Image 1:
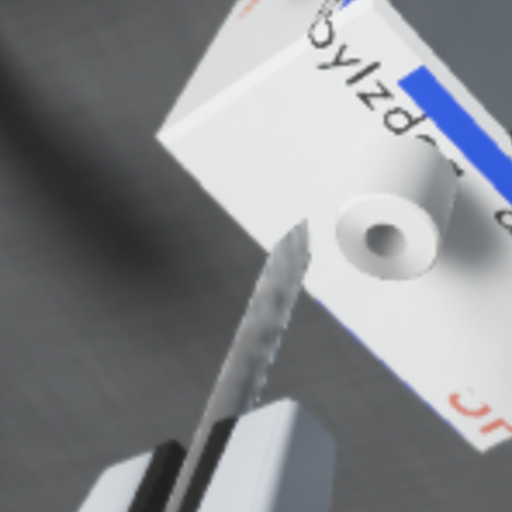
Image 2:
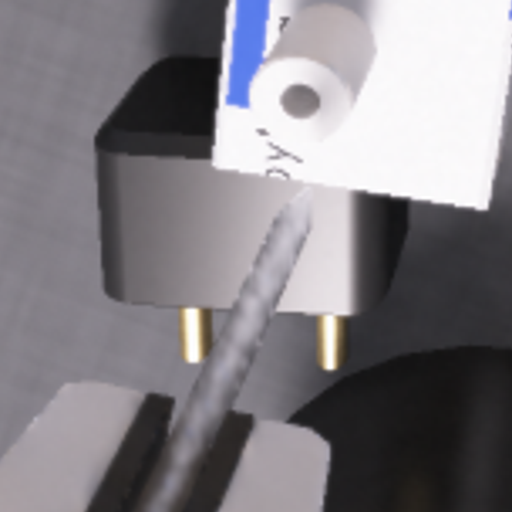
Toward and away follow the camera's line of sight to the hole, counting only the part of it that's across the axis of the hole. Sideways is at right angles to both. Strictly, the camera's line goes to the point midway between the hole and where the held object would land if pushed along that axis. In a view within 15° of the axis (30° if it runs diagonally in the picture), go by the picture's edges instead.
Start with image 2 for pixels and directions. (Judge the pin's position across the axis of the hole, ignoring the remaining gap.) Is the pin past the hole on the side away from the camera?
Yes
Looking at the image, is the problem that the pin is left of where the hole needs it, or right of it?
It's right of it.
